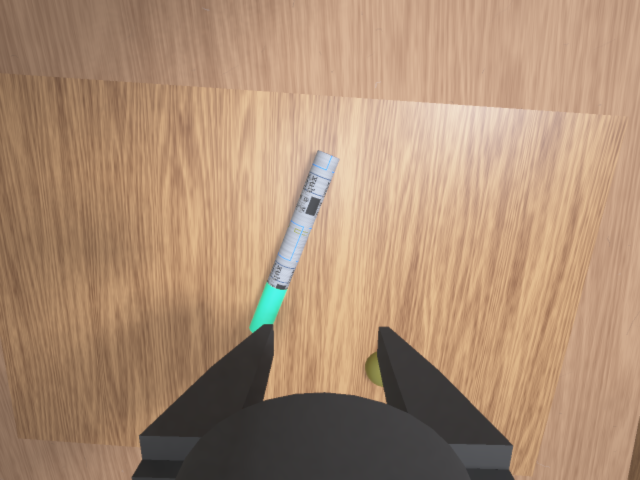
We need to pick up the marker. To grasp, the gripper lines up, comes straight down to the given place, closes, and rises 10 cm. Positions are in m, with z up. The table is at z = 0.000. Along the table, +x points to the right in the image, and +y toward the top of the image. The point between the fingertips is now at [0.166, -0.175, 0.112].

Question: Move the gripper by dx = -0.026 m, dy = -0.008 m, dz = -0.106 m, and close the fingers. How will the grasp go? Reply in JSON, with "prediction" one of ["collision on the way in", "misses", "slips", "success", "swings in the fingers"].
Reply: {"prediction": "success"}
